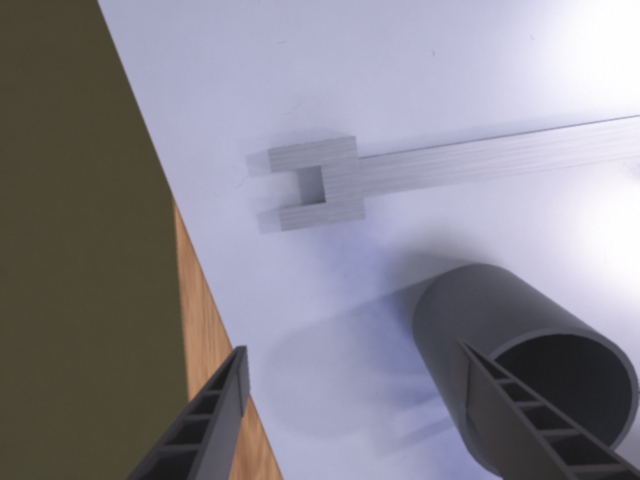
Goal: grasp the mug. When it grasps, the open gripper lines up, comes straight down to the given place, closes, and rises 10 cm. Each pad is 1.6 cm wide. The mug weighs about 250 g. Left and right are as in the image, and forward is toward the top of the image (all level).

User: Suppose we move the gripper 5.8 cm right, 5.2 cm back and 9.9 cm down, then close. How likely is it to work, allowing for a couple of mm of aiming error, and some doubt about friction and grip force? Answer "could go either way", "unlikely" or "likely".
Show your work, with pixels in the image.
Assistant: Open fingertips: (376, 353) and (487, 349)
Their height above the table: 4.3 cm
Way in: clear.
The fingers overlap it by 5.1 cm from their tips.
Width at the pads: 0.4 cm
Once gripped, the pads press on it head-on.
Weight: about 250 g
Center of mass: (501, 359), 4.4 cm horizontally from the middle of where it's gripped
The pads can hold that.
Answer: likely

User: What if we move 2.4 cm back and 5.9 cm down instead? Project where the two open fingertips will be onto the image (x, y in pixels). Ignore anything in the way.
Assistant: (269, 345) and (407, 340)

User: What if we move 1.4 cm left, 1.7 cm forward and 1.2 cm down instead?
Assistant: (209, 303) and (402, 296)

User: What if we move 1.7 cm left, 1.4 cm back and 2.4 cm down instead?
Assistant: (214, 366) and (383, 360)
